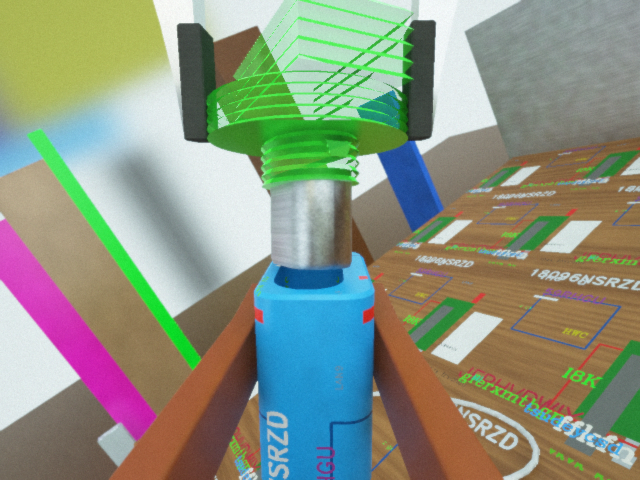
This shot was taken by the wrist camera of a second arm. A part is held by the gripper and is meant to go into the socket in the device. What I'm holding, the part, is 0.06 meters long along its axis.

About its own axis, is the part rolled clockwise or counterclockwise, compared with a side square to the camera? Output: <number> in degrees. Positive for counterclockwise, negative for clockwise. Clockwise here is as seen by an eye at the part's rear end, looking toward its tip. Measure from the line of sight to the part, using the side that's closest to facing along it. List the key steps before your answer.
Across its tip, its midline runs from (282, 265) to (335, 262)
Square to the camera, that would run from (280, 264) to (338, 264)
So it's rolled about 23° counterclockwise
Answer: 23
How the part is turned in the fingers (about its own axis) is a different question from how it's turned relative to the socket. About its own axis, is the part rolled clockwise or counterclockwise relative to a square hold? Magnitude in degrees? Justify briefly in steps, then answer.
Across its tip, its midline runs from (282, 265) to (335, 262)
Square in the fingers, that would run from (280, 264) to (338, 264)
So it's rolled about 26° counterclockwise
Answer: Counterclockwise, 26 deg
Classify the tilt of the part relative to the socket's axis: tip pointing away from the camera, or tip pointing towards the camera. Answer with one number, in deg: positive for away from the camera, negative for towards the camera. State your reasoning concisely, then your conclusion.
If it were straight, the part would be seen about 76° from end-on
It's seen about 84° from end-on
Its rear end leans 84 - 76 = 8° away from the camera, so its tip points towards the camera
Answer: -8
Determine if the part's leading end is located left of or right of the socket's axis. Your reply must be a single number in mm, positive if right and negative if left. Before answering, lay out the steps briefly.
Tip at (309, 264), socket at (310, 272)
Gap along the axis ≈ 2.1 mm
Pushed straight in, it lands at (309, 271)
Its miss has a component of 0.5 px left
Scale that way ≈ 3.64 px/mm
Offset = 0.5 / 3.64 = 0.1 mm
Answer: -0.1
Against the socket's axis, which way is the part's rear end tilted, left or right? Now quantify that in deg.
0 deg
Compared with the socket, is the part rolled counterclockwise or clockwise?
Counterclockwise
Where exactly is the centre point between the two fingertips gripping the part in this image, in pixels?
(308, 140)
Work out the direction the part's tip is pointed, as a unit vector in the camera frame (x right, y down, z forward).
[0.01, 1.00, 0.04]
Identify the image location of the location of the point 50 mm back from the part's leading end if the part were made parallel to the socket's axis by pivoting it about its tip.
(306, 71)
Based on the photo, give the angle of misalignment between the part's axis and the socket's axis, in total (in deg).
8 deg
